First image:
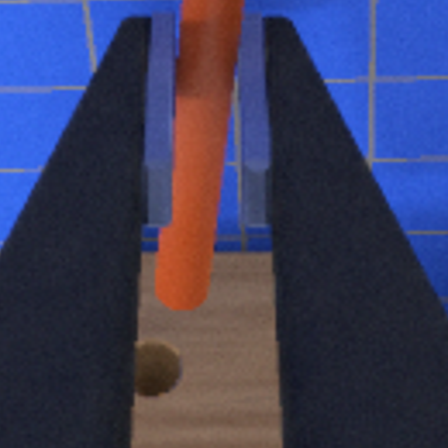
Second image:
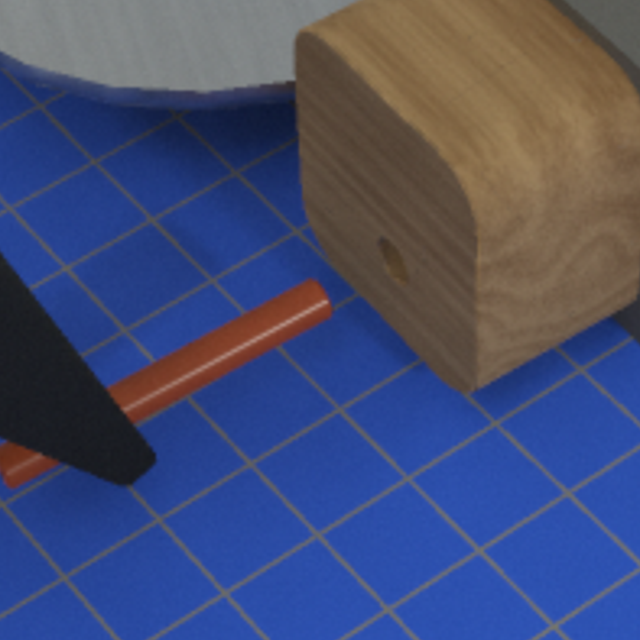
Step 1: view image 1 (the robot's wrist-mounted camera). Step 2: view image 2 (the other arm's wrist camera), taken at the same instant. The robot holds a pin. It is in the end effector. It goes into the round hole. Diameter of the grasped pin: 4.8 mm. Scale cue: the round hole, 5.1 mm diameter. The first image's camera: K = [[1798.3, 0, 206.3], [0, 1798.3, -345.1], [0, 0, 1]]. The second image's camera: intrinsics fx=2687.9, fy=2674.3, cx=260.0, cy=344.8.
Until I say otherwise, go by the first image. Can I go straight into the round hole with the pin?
Not yet. Swing the pin's rear end 5° to the left and 6° nearer to the camera, pivoting on its leading end. Move the pin 3 mm to the left and 3 mm nearer to the camera. Then guide it straight in.

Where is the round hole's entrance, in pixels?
(151, 367)

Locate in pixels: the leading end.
(181, 290)

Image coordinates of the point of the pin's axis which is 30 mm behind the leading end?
(207, 48)

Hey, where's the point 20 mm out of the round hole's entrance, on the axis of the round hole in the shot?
(147, 242)

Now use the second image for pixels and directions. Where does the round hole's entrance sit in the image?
(392, 261)

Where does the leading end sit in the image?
(323, 296)

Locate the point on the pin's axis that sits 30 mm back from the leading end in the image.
(78, 428)

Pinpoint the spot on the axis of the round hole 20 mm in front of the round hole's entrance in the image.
(236, 345)

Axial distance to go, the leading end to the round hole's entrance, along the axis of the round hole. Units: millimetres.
7 mm

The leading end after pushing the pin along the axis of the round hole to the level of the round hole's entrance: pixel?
(379, 266)

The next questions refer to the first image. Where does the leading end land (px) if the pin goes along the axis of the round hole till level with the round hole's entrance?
(182, 333)
